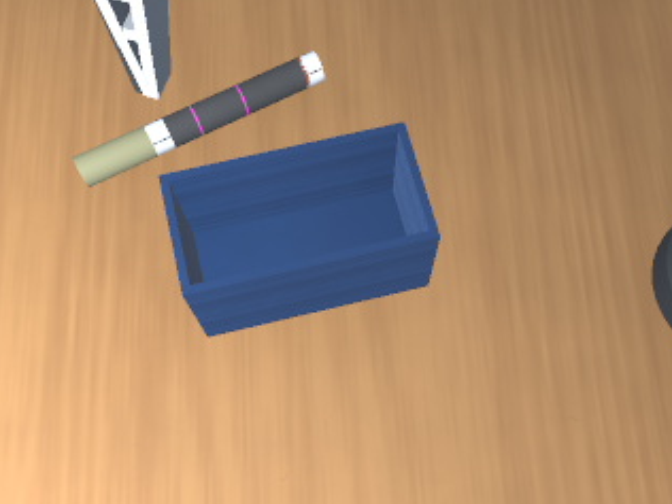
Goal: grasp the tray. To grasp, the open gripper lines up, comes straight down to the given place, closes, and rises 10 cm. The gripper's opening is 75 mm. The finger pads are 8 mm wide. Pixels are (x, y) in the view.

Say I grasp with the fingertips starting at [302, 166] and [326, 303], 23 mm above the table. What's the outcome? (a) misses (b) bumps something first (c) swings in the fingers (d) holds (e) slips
d
